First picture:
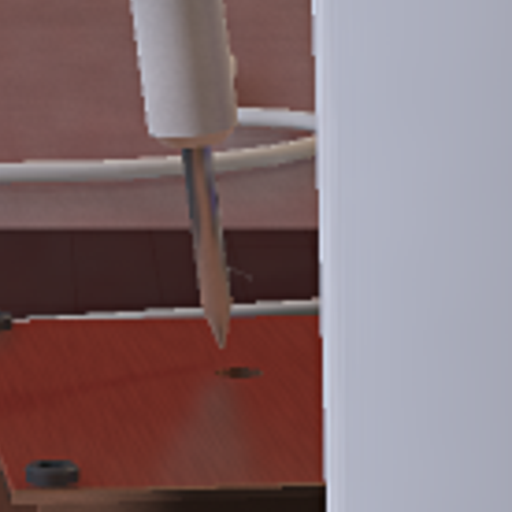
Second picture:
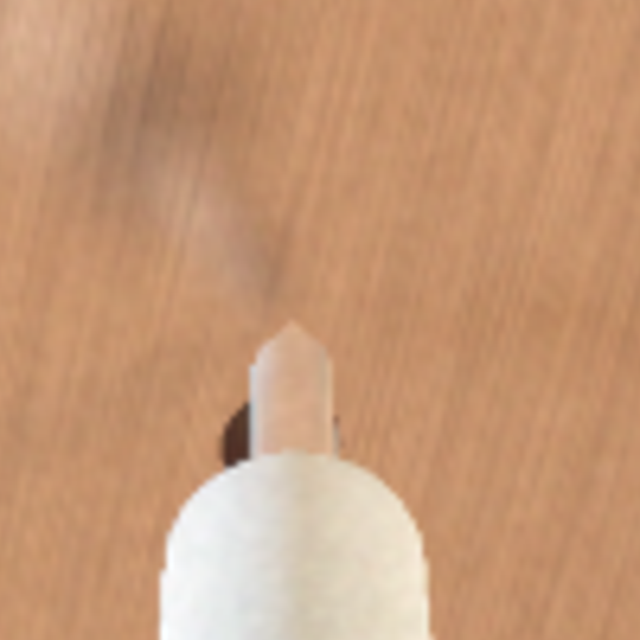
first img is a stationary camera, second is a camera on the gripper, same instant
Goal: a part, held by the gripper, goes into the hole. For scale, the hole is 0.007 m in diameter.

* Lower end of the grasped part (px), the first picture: (222, 348)
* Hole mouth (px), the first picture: (239, 372)
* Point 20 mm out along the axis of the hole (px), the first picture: (239, 234)
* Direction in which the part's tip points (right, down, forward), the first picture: [0.07, 0.94, 0.32]
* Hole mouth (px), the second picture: (281, 446)
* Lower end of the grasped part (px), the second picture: (292, 328)
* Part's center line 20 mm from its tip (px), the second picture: (293, 470)
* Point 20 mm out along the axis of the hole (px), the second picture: (330, 591)
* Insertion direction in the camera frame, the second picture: [-0.13, -0.49, 0.87]
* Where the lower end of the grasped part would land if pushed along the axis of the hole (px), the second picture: (287, 315)
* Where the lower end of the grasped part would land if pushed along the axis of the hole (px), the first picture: (222, 361)
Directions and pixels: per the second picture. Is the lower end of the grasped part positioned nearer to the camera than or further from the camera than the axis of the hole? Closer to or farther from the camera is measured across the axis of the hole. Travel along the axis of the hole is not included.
Nearer
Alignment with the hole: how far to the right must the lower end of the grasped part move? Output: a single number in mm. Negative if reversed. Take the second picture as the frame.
-2.9
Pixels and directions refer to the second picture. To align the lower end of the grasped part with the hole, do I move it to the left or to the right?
Left
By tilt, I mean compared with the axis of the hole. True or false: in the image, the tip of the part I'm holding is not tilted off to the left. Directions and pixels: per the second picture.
True
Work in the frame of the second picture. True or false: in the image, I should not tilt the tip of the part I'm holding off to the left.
False
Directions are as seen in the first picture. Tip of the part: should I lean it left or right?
Left.
